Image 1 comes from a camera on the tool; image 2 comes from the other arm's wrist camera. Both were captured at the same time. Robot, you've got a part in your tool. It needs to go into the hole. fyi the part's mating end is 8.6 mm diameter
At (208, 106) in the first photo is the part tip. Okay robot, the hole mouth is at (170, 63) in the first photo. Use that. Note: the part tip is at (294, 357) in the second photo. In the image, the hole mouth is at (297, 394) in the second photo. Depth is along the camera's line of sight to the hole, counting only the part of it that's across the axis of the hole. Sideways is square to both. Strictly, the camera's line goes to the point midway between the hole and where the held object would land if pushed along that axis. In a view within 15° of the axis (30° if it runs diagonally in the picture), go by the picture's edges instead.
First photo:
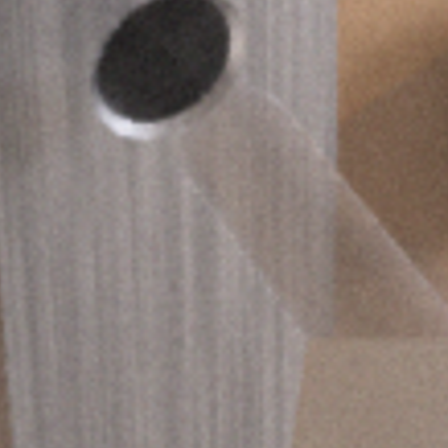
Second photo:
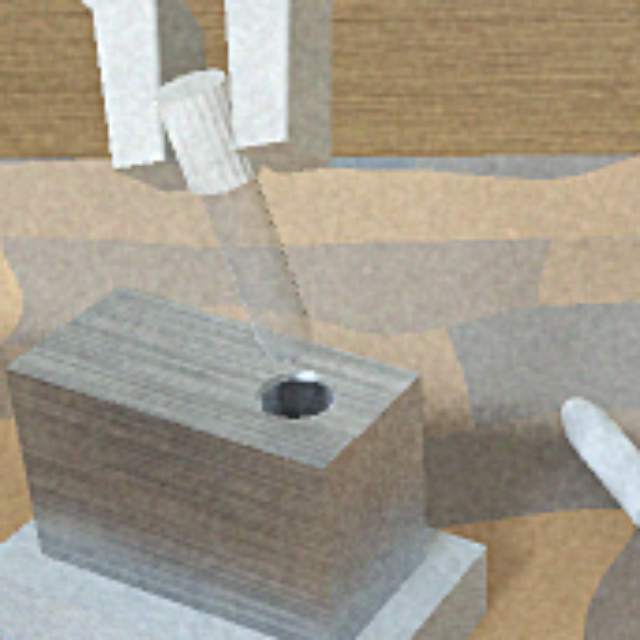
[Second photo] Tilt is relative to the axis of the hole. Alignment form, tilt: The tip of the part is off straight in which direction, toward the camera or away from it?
The tip is off straight by 4° toward the camera.
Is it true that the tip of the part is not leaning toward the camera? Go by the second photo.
No
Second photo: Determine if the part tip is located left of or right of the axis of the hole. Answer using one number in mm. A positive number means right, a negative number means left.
0.0
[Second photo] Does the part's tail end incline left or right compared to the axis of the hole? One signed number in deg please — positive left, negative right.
15
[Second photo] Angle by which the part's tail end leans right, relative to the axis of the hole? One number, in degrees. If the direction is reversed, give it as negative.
-15
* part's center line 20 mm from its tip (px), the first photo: (355, 295)
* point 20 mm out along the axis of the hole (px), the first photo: (290, 196)
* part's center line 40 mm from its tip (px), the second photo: (203, 122)
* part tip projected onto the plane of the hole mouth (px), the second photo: (297, 394)
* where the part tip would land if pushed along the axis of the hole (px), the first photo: (170, 64)
